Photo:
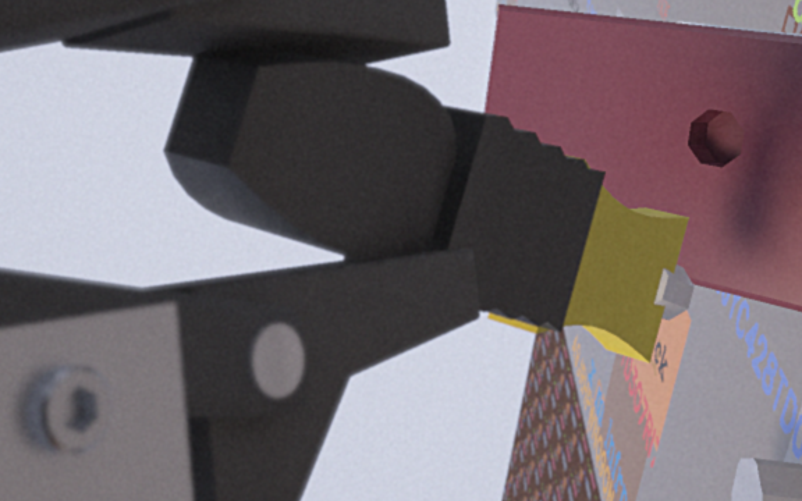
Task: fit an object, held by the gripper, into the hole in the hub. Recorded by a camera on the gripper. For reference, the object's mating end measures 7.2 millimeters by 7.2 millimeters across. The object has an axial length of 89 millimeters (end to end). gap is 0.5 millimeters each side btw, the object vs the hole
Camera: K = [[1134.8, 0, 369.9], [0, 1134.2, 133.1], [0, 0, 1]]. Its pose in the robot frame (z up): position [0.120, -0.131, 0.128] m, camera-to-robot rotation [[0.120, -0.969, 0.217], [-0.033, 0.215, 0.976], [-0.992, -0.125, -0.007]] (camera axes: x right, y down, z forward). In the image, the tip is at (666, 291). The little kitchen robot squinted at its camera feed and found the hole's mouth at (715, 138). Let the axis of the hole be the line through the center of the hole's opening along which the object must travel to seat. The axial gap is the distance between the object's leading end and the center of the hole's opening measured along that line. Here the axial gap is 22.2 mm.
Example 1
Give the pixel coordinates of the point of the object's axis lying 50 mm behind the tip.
(479, 217)
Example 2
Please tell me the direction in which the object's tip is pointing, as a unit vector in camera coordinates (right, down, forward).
[0.57, 0.25, 0.78]
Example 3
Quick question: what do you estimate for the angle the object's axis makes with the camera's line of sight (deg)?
22°
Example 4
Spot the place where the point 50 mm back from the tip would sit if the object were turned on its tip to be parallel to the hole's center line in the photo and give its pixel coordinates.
(450, 346)
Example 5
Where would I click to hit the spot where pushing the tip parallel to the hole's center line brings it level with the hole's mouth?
(730, 275)
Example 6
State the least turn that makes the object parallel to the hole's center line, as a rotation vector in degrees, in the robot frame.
[-3, -9, -12]
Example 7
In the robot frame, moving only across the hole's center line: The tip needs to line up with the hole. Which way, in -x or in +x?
+x
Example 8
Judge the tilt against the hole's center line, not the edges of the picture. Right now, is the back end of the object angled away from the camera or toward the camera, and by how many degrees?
Toward the camera, 5 degrees
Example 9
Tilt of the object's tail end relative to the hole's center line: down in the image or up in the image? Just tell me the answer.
Up
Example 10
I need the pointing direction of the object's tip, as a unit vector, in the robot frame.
[-0.01, 0.80, -0.60]
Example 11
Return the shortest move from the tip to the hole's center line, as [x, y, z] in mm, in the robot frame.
[19.7, -2.9, 4.3]
